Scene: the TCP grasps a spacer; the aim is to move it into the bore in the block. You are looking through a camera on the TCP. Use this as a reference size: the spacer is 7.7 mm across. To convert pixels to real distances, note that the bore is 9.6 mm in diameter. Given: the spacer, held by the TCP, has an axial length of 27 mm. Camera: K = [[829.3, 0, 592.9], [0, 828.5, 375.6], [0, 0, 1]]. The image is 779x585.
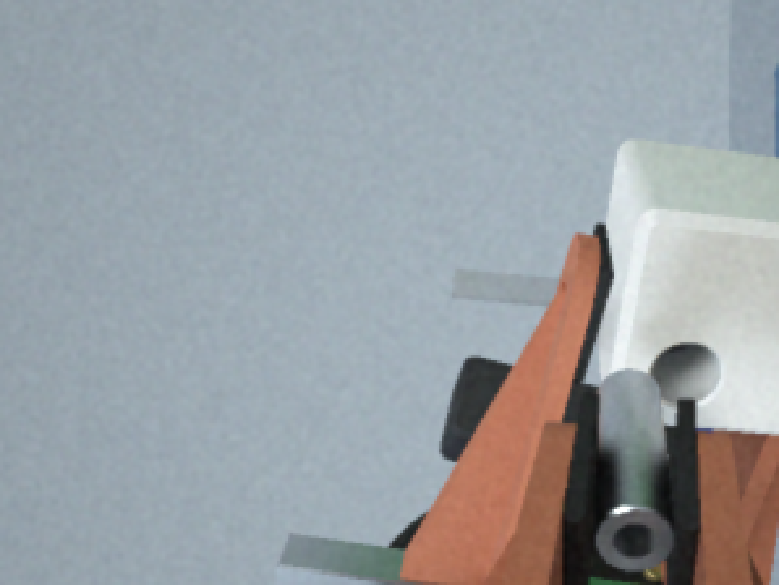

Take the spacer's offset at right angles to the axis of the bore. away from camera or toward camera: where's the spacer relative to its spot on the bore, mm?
toward camera, 5 mm
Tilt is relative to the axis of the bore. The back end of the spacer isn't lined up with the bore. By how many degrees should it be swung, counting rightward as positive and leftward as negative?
+3.1°
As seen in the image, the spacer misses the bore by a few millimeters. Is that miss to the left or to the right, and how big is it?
To the left, 8 mm
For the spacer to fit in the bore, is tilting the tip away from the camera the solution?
No
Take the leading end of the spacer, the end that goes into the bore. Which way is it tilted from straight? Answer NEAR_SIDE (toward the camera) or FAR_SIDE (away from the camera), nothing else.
FAR_SIDE
